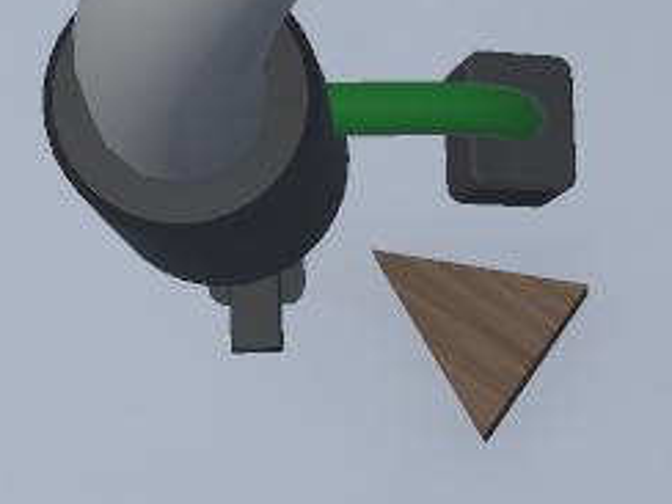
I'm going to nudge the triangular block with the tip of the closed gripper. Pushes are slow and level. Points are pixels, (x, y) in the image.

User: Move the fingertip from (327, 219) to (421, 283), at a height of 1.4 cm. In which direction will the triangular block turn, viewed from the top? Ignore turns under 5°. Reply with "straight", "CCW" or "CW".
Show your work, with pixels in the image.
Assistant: In the image, it goes mostly right.
The center of mass is at (481, 328).
The push's line passes through the center of mass.
Pushing right, through the center of mass, slides it with almost no turn.
Answer: straight
